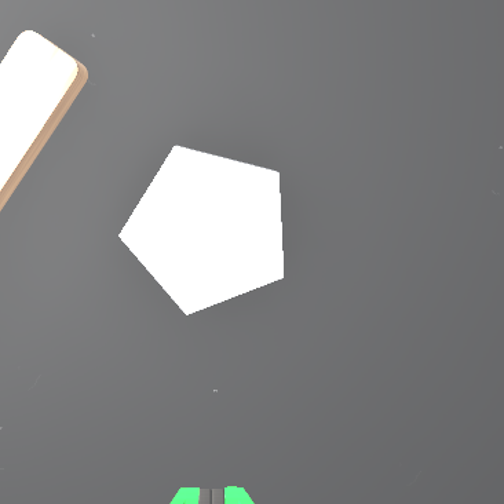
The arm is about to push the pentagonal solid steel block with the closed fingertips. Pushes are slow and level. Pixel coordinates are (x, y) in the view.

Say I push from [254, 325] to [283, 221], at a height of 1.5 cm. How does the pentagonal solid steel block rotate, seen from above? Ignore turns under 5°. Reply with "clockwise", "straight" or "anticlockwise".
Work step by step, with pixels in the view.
In the view, it goes mostly up.
The center of mass is at [208, 227].
The push's line passes right of the center of mass.
Pushing up, right of the center of mass, turns it counterclockwise.
Answer: anticlockwise
